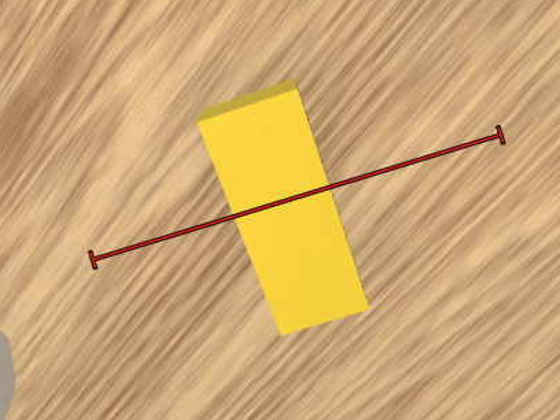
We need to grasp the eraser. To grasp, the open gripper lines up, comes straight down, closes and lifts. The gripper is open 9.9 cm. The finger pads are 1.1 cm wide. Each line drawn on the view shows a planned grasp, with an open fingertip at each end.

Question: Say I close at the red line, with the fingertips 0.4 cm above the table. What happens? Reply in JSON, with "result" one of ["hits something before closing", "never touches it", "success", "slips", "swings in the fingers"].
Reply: {"result": "success"}
